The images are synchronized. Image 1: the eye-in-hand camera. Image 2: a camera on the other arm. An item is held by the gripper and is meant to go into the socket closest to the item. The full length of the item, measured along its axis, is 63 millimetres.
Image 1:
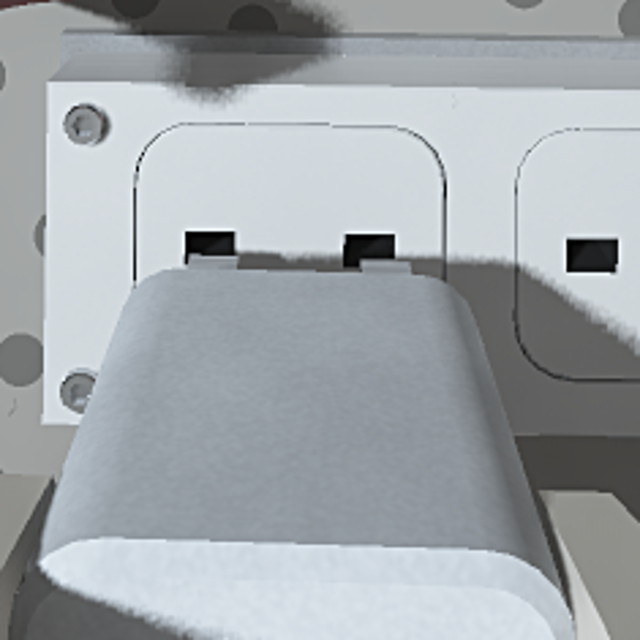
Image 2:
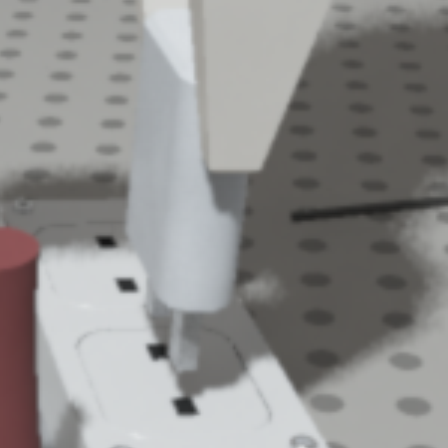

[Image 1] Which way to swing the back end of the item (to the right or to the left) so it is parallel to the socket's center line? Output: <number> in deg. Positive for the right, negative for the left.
0

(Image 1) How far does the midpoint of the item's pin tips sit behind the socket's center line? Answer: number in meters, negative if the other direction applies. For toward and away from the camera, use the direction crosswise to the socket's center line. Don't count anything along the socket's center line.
-0.0010

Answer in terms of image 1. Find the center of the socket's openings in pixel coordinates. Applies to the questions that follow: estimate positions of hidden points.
[289, 250]

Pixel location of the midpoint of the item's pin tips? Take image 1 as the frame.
[299, 271]

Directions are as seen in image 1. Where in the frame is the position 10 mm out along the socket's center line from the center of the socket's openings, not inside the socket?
[288, 282]

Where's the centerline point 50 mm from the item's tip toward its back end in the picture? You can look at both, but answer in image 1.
[293, 536]

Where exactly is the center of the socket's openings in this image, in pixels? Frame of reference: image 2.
[171, 378]

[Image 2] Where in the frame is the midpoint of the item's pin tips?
[169, 336]

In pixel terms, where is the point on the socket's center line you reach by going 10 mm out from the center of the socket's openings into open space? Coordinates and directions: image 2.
[176, 336]

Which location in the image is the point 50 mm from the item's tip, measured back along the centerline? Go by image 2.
[194, 108]

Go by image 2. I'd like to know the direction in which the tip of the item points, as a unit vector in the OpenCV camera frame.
[-0.10, 0.87, 0.49]

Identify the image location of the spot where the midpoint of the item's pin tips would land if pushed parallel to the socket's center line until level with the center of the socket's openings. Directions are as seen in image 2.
[165, 375]

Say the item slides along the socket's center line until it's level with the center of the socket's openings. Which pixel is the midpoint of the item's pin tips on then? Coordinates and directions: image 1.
[299, 242]
